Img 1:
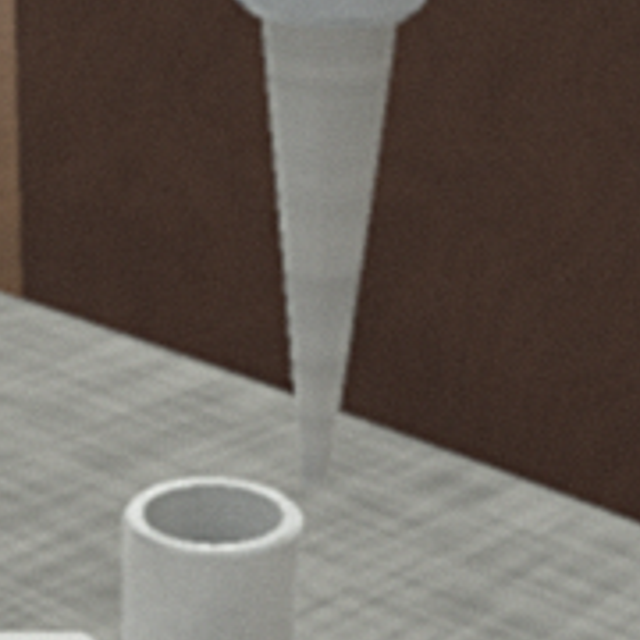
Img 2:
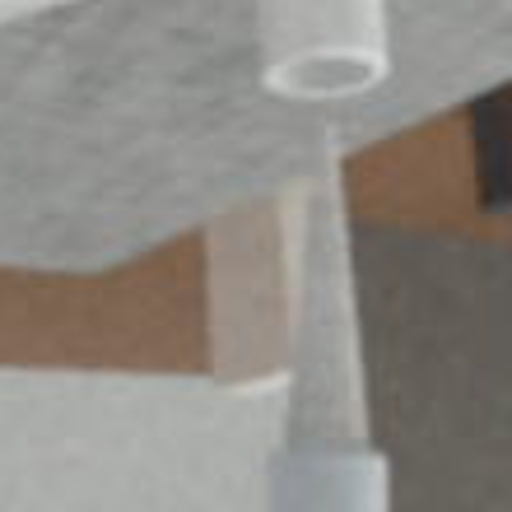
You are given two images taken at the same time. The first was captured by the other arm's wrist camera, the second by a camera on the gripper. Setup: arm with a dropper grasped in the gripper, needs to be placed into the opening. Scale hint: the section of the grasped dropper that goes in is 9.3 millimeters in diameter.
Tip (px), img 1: [314, 482]
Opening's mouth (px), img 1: [212, 513]
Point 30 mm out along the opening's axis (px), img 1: [219, 132]
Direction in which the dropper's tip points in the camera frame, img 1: [0.04, 0.84, 0.54]
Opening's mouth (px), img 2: [325, 75]
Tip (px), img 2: [325, 126]
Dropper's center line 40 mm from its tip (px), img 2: [325, 480]
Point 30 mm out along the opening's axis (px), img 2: [346, 346]
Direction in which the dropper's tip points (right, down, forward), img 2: [0.00, -0.98, 0.18]
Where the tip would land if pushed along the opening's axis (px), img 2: [323, 100]
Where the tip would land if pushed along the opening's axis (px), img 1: [312, 520]
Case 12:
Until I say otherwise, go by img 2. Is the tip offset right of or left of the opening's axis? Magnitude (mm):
Left, 0.4 mm
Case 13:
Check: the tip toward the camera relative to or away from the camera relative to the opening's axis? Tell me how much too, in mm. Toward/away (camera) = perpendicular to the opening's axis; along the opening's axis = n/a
Away, 7.7 mm
